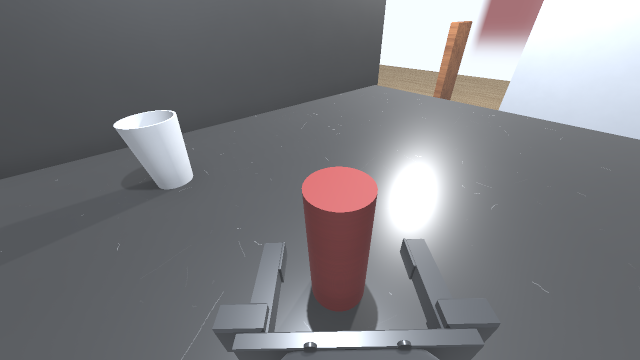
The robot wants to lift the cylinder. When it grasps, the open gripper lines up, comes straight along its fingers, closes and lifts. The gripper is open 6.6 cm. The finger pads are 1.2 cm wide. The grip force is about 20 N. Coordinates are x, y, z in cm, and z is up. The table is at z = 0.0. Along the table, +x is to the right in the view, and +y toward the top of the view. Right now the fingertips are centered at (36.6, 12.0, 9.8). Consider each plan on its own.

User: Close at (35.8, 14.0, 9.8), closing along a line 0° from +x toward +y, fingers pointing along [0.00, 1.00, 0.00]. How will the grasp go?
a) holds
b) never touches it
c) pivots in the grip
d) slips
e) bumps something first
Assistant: d

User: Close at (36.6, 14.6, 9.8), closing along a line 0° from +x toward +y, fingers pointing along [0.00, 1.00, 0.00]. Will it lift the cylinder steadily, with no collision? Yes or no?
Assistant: Yes

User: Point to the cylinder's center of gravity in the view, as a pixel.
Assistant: (338, 244)

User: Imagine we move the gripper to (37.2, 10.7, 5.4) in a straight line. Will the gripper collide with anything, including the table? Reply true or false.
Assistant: false

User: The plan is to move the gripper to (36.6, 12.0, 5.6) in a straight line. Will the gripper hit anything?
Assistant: No

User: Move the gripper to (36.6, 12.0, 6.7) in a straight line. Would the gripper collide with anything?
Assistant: No.
